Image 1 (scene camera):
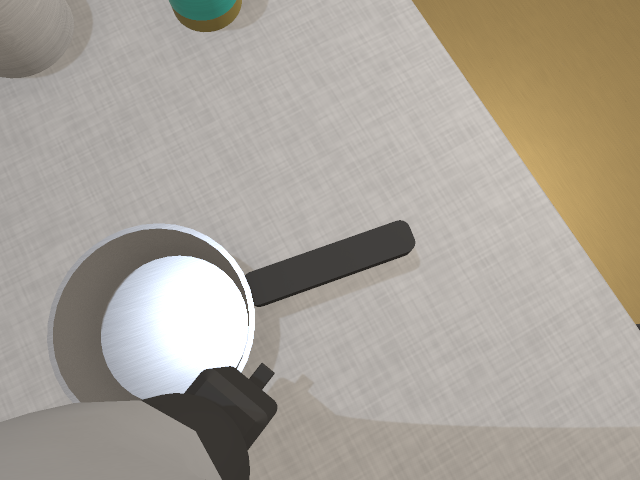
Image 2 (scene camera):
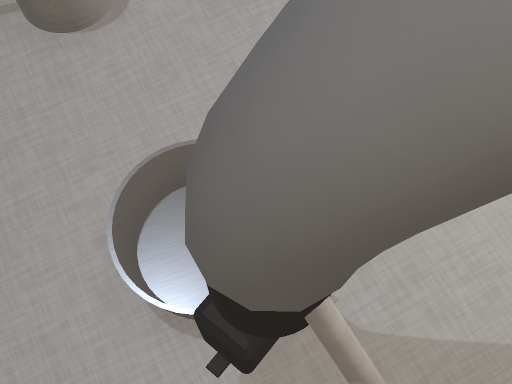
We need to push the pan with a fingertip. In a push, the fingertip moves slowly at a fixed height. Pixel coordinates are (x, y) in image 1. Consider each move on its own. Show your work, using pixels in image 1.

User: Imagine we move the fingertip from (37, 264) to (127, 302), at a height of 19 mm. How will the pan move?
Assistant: Center of mass: (178, 322)
Looking along the push, its line passes 1 mm right of the center of mass.
That leaves almost no lever to turn it.
Answer: It slides along with almost no turn.

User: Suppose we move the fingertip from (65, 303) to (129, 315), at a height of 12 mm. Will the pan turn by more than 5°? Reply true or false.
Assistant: Center of mass: (178, 322)
Looking along the push, its line passes 1 mm right of the center of mass.
That leaves almost no lever to turn it.
Answer: false

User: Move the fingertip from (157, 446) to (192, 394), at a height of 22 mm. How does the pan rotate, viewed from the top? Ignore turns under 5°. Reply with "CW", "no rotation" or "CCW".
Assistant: Center of mass: (178, 322)
Looking along the push, its line passes 35 mm right of the center of mass.
Pushing on the right turns it counterclockwise.
Answer: CCW

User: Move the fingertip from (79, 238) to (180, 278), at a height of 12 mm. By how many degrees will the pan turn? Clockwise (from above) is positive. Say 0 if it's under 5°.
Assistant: Center of mass: (178, 322)
Looking along the push, its line passes 29 mm left of the center of mass.
Pushing on the left turns it clockwise.
Answer: 16

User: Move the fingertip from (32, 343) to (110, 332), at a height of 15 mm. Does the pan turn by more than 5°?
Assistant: Center of mass: (178, 322)
The line of the push goes through the center of mass.
That leaves almost no lever to turn it.
Answer: No

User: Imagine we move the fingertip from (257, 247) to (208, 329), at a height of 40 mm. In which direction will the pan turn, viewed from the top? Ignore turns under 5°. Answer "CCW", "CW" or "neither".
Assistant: Center of mass: (178, 322)
Looking along the push, its line passes 24 mm left of the center of mass.
Pushing on the left turns it clockwise.
Answer: CW
